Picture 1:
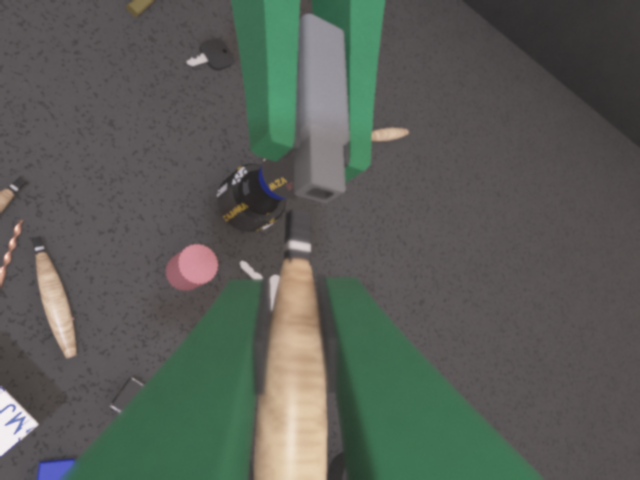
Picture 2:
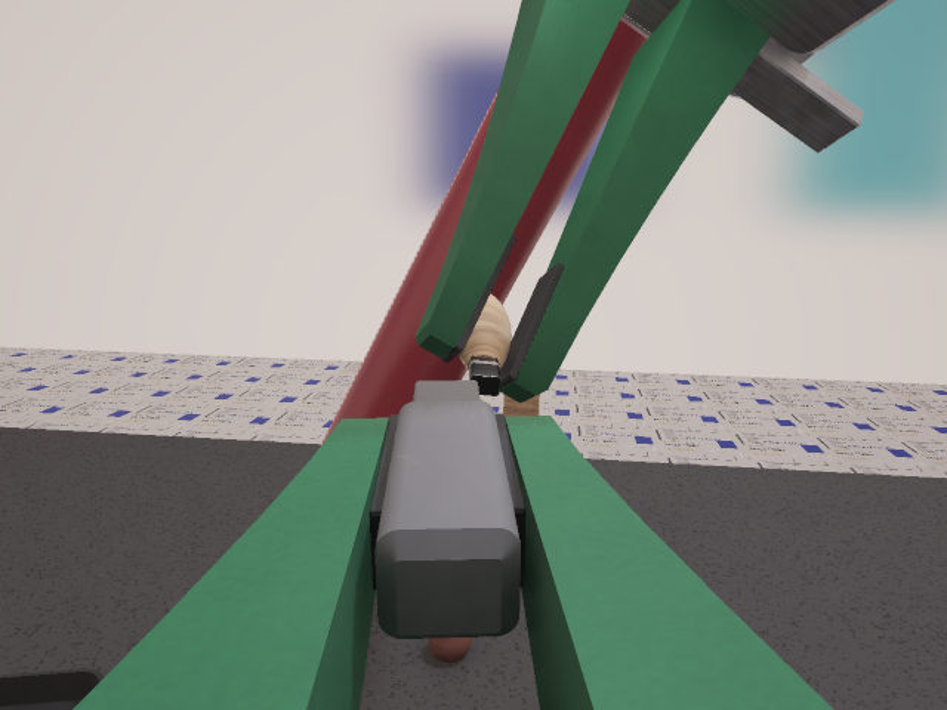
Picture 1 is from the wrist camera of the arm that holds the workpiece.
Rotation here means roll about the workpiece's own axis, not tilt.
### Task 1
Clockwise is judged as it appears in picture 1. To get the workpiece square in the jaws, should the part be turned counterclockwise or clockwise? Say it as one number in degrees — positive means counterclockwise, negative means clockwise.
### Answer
26
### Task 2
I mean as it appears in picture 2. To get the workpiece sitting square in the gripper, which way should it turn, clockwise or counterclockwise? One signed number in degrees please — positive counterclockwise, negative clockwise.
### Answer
-26
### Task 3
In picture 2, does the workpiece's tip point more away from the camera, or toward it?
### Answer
toward
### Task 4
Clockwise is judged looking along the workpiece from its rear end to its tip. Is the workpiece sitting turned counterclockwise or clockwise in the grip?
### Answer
clockwise
